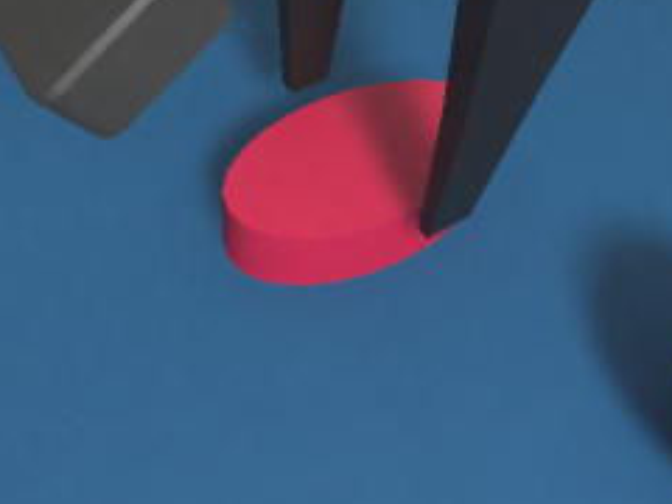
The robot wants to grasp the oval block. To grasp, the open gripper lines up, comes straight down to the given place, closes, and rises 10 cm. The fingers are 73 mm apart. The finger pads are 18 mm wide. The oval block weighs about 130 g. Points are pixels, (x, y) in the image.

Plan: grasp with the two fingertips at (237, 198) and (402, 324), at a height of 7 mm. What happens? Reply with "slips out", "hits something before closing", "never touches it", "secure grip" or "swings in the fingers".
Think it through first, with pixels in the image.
Way in: a finger hits the oval block at (240, 151).
Answer: hits something before closing
